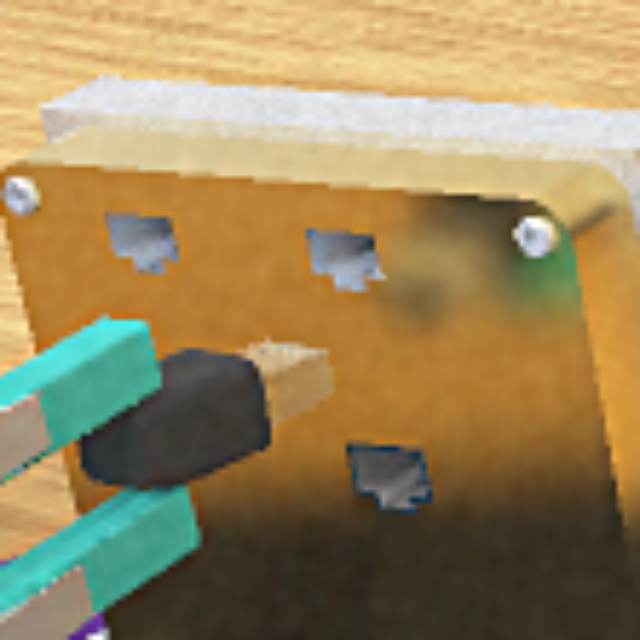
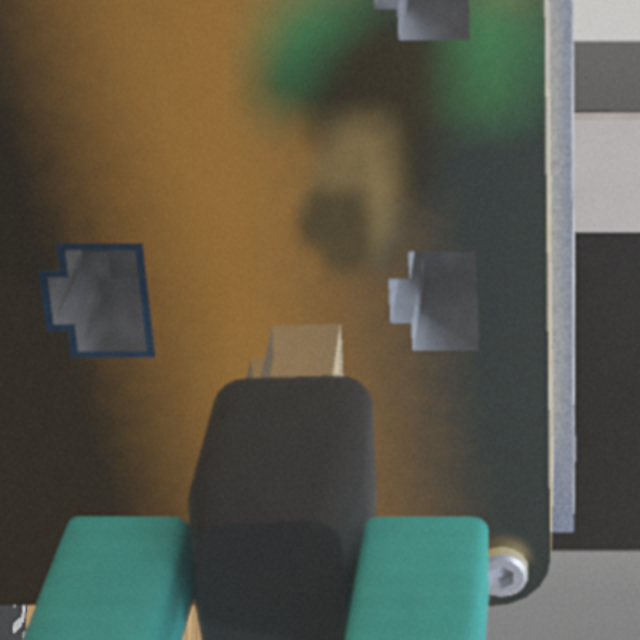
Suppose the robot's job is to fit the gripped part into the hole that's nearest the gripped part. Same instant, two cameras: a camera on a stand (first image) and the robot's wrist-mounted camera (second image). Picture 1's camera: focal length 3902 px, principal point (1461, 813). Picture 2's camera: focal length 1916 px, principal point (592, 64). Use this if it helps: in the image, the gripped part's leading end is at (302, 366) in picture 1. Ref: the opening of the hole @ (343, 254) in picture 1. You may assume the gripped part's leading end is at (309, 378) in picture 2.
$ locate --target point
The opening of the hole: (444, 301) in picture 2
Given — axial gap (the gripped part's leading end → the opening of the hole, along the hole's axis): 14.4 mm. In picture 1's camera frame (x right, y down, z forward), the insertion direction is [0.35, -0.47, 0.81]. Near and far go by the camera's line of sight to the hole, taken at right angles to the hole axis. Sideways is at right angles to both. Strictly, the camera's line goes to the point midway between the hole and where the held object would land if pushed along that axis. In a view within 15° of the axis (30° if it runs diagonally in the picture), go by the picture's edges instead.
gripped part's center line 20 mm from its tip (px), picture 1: (203, 408)
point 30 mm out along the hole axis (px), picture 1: (220, 327)
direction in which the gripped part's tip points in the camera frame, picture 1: [0.47, -0.39, 0.79]
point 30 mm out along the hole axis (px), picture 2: (420, 476)
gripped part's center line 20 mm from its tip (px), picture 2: (291, 480)
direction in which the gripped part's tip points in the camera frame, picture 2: [-0.06, -0.30, 0.95]
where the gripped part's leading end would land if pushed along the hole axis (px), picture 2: (327, 300)
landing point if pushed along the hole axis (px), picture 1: (358, 330)

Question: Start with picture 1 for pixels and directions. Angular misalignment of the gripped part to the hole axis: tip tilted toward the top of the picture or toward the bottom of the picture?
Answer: down

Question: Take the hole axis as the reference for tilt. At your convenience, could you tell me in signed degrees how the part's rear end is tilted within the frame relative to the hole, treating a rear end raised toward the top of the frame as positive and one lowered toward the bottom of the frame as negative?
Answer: +7°

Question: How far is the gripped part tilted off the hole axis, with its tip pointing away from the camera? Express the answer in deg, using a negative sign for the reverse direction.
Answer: -5

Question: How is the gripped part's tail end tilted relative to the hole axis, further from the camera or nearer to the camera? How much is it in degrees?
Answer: 5° further

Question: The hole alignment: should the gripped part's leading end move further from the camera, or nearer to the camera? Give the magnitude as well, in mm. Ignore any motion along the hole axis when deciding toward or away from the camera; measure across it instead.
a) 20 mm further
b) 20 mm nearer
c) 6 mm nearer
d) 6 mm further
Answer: c

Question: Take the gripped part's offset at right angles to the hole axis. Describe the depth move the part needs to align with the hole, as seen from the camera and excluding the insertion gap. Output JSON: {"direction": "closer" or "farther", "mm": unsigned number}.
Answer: {"direction": "closer", "mm": 6}

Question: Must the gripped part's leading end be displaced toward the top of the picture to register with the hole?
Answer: yes

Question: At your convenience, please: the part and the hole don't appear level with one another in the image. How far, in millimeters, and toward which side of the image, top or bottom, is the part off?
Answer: Toward the bottom, 11 mm

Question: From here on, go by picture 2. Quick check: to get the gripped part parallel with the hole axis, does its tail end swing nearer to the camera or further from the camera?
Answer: further

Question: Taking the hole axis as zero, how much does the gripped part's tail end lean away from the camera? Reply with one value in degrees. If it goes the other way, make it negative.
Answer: -8

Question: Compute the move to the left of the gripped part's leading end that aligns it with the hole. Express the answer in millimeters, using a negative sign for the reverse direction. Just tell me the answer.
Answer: -12

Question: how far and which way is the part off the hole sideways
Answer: 12 mm left
